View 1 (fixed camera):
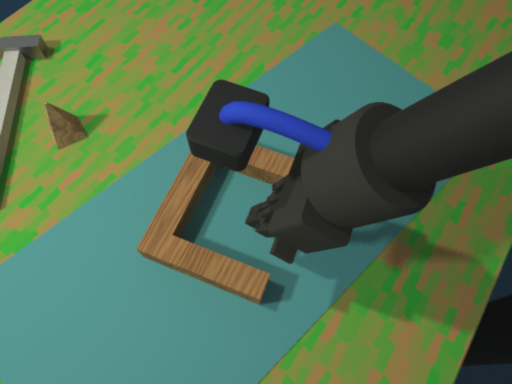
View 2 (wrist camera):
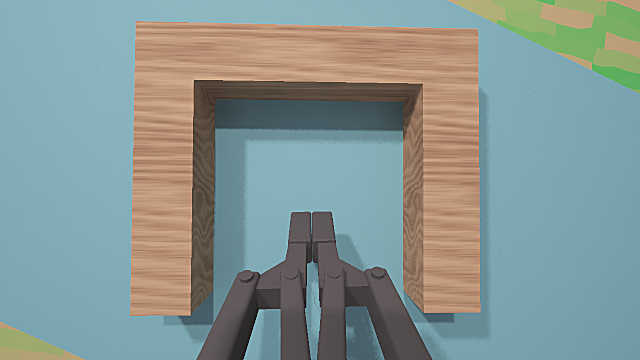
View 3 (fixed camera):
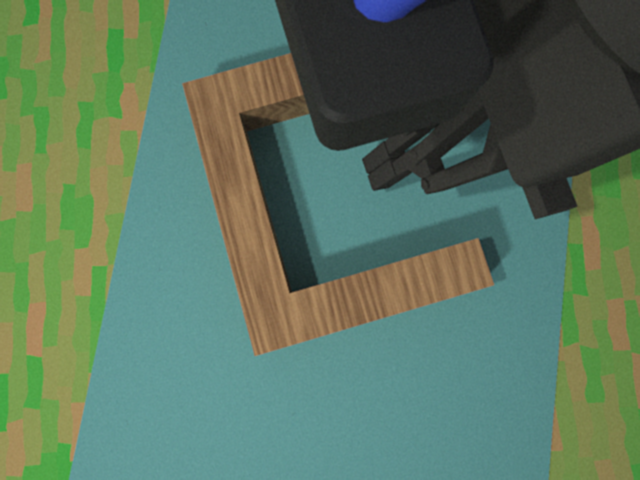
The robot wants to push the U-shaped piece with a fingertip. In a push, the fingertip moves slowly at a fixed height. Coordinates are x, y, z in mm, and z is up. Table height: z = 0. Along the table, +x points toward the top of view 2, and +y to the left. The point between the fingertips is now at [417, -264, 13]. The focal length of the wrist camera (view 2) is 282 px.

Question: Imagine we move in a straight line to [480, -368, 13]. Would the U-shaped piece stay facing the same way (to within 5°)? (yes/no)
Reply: no
